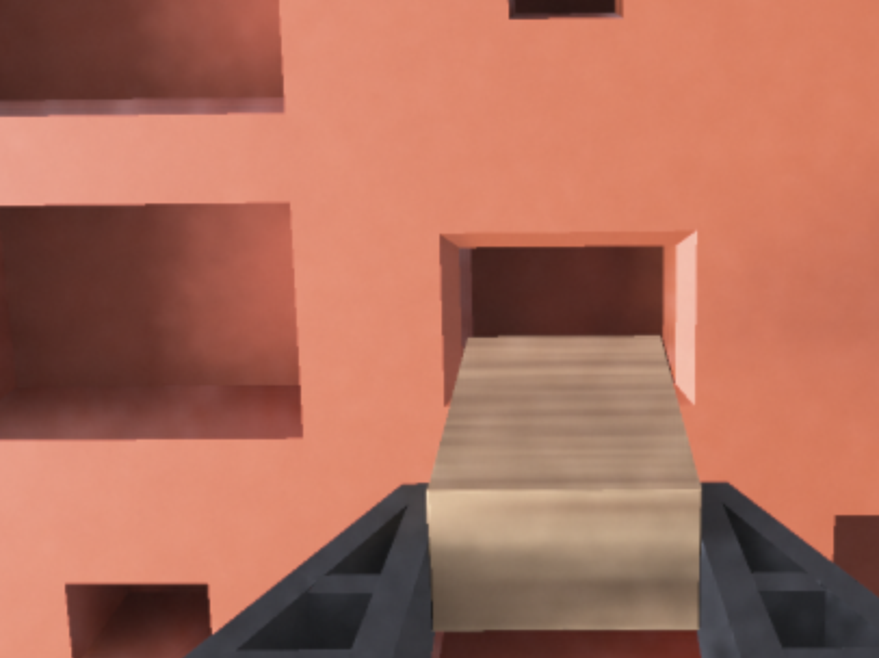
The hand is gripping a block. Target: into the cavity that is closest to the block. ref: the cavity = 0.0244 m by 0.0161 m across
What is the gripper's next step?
It's lined up and straight, so slide it straight in.
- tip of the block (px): [564, 387]
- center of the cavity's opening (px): [568, 320]
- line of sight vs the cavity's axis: 15°
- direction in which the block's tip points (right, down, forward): [0.02, -0.22, 0.97]
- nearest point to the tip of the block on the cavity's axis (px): [569, 370]
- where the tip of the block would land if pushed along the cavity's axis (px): [563, 335]
